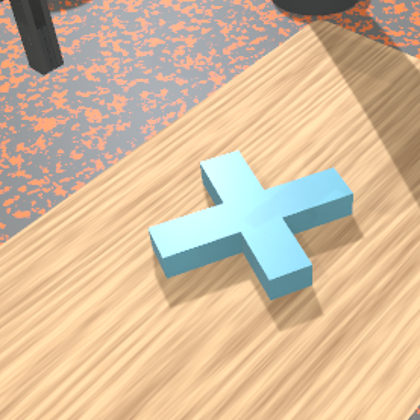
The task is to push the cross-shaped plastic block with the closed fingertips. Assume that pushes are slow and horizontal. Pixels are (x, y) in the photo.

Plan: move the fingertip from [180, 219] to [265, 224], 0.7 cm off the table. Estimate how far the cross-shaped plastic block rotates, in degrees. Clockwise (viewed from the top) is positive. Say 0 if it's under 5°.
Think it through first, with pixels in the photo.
In the photo, it goes mostly right.
The center of mass is at [253, 220].
The push's line passes through the center of mass.
Pushing right, through the center of mass, slides it with almost no turn.
Answer: 0
